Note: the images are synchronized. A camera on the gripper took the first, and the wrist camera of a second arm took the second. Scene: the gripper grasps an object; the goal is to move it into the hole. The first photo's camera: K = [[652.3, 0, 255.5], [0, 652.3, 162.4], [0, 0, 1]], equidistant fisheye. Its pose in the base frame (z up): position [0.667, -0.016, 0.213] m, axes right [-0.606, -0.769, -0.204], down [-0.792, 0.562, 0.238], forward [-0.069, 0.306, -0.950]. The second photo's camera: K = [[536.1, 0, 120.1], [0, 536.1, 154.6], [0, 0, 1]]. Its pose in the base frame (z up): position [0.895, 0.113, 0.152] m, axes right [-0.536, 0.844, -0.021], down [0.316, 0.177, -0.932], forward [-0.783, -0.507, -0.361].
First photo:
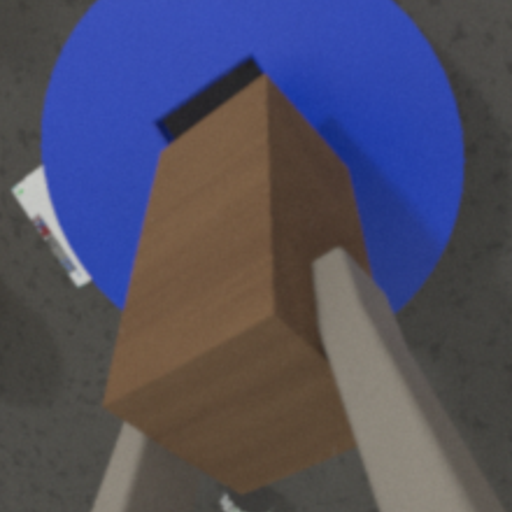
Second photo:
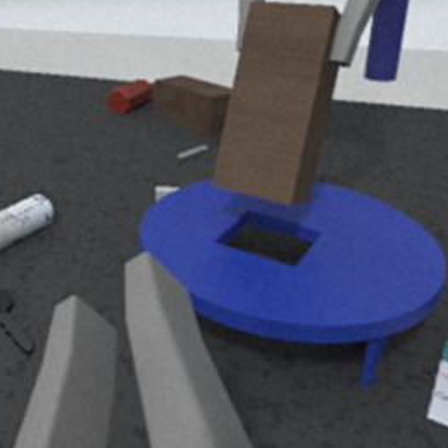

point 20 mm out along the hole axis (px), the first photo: [219, 157]
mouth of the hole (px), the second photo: [269, 235]
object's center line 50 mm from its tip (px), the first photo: [255, 276]
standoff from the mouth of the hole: 18.0 mm
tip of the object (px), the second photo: [261, 193]
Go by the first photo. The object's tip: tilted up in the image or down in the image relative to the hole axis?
up
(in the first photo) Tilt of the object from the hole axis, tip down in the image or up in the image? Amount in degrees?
up, 17 degrees
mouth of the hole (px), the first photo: [235, 143]
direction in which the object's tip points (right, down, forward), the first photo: [0.00, -0.52, 0.86]
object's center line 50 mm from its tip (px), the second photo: [283, 94]
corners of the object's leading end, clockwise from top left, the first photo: [160, 151], [265, 73], [348, 168], [246, 235]
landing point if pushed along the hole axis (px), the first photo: [267, 146]
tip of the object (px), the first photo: [255, 160]
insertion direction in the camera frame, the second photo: [0.02, 0.93, 0.36]
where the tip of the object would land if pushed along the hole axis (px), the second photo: [258, 225]
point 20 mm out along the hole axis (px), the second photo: [272, 198]
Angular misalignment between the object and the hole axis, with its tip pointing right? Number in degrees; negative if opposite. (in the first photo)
-11
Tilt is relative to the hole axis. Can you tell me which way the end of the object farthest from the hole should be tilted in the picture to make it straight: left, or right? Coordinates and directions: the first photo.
Left
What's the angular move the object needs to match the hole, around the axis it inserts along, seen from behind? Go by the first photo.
3 degrees clockwise
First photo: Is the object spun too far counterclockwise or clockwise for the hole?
Counterclockwise
